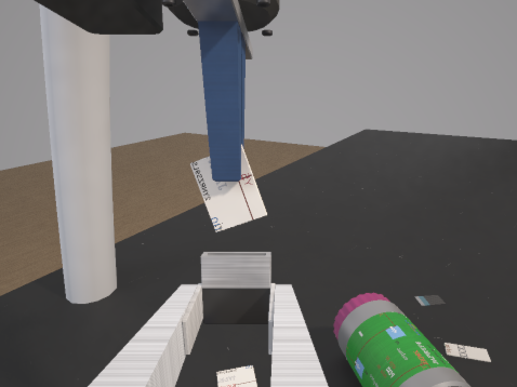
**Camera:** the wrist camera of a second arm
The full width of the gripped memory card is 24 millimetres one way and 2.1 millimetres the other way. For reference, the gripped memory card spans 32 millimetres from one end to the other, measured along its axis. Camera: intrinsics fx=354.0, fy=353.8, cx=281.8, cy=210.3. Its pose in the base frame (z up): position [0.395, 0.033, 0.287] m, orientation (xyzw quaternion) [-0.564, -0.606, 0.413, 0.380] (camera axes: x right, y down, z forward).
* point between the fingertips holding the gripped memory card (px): (228, 180)

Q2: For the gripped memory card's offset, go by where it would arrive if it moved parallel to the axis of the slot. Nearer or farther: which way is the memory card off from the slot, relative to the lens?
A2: Farther

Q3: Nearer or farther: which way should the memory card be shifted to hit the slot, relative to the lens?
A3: Nearer

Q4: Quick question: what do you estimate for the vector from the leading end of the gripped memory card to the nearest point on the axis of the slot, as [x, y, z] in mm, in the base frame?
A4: [6.5, -1.2, 1.3]
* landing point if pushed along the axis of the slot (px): (242, 249)

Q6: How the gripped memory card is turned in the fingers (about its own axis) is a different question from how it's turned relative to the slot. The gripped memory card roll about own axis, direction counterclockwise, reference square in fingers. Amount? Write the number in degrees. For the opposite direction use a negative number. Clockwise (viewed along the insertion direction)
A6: -7

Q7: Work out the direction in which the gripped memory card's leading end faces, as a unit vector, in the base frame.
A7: [0.23, 0.35, -0.91]
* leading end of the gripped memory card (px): (241, 223)

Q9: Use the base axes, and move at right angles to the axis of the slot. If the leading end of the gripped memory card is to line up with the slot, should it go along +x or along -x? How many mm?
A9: 7 mm +x

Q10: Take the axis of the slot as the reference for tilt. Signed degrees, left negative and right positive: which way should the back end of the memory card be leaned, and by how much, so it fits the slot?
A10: +19°
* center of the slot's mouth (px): (236, 254)

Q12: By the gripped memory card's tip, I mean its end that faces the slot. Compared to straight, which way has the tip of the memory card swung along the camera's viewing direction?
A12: Toward the camera

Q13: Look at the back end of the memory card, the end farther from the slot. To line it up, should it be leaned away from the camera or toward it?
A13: Toward it
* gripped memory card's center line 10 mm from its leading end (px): (233, 202)
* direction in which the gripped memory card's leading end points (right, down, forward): [0.34, 0.94, 0.10]

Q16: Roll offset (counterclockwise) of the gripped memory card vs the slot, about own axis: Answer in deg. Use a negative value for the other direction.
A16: -8
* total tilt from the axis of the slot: 20°
